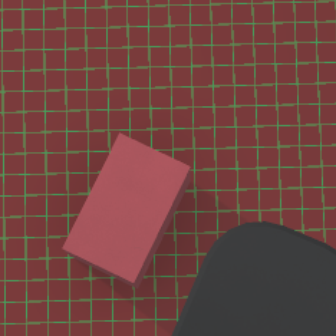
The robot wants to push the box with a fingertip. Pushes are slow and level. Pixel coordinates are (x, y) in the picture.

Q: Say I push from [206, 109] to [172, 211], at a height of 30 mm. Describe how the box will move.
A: It slides, and turns clockwise by about 35° (seen from above).
